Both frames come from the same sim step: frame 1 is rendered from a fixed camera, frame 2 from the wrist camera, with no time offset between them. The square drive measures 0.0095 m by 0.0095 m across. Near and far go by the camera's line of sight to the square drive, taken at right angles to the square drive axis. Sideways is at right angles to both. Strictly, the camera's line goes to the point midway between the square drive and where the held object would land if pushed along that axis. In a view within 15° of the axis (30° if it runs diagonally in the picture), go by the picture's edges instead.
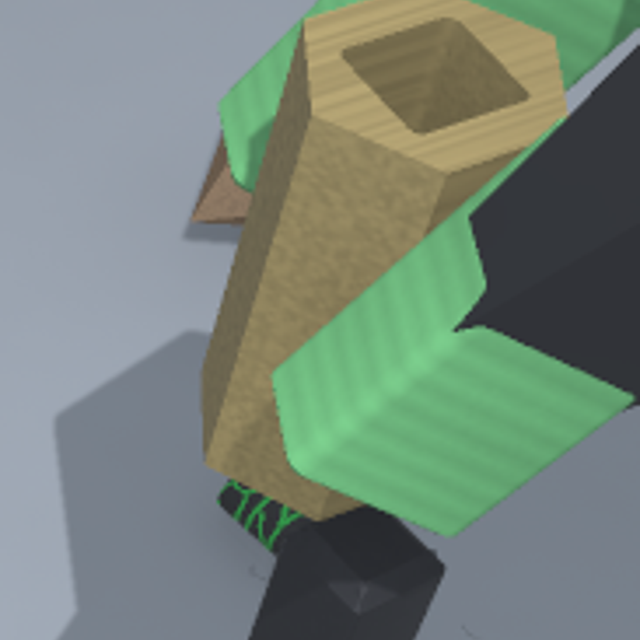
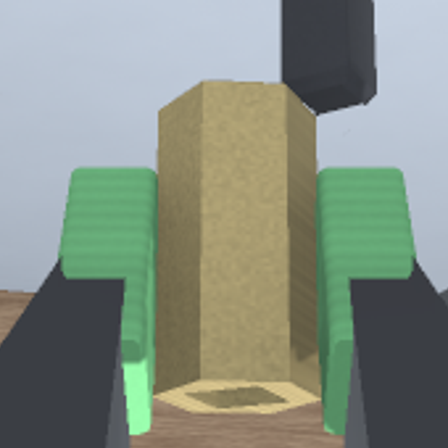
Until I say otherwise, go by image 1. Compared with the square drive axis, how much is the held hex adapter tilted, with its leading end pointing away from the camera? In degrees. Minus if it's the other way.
0
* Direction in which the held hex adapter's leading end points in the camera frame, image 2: [0.00, -0.95, 0.32]
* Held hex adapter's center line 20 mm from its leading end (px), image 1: (370, 255)
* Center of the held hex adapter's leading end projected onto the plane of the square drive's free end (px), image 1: (308, 431)
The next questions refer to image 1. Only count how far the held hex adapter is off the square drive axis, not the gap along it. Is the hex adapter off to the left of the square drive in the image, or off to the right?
It's off to the left.
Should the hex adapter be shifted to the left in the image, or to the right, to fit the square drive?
It should be shifted to the right.
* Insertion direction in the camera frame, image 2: [0.00, -0.95, 0.32]
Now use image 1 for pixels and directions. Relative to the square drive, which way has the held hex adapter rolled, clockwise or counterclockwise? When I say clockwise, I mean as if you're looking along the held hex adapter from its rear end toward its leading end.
Clockwise
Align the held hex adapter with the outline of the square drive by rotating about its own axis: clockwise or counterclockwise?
Counterclockwise
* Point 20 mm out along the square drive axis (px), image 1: (439, 369)
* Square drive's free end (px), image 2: (329, 99)
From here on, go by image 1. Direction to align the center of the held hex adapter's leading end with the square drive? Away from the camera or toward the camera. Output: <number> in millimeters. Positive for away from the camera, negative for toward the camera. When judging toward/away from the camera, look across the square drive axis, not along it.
-9
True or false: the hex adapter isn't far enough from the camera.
False
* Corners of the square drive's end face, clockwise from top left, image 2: (288, 95), (344, 80), (370, 104), (316, 118)
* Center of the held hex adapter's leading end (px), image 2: (237, 111)
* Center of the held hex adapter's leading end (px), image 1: (309, 430)
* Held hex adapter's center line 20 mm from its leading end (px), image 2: (237, 258)
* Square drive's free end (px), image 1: (370, 540)
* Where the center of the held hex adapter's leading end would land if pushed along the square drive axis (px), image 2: (237, 110)
